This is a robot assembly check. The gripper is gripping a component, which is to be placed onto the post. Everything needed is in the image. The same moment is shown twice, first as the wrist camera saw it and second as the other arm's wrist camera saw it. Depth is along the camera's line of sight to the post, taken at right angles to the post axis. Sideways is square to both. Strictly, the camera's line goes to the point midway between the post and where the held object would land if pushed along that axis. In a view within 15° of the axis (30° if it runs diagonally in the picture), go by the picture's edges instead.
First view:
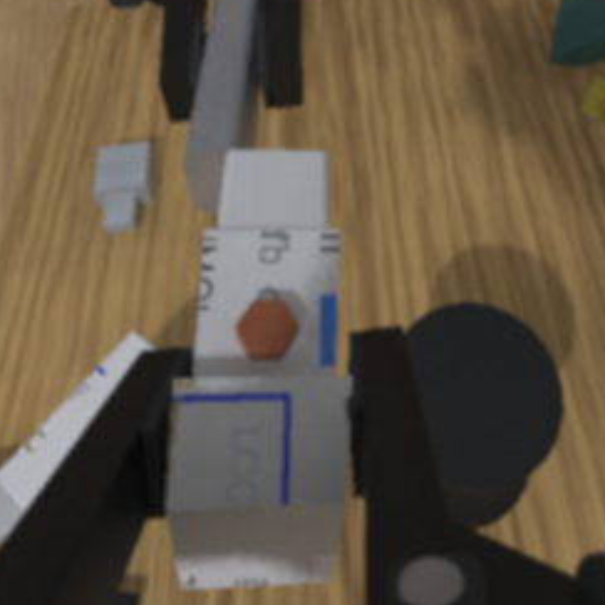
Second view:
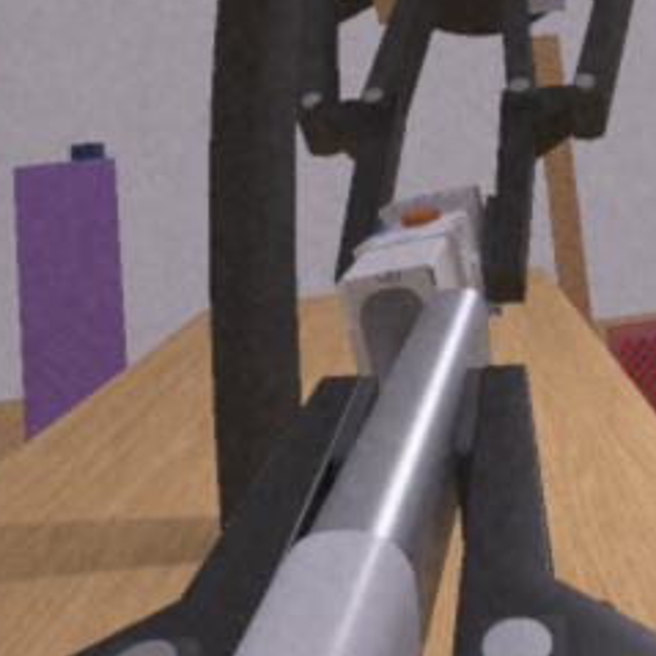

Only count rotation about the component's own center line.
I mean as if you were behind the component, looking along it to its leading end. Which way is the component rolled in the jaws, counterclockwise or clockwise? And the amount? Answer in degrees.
clockwise, 8°
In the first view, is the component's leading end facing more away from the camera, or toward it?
away
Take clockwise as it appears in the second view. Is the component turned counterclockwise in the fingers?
yes
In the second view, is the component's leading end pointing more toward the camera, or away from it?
toward
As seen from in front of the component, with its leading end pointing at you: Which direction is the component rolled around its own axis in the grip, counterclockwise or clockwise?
counterclockwise
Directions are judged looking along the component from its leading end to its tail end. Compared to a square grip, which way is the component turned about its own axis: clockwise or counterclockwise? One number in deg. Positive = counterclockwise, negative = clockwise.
8
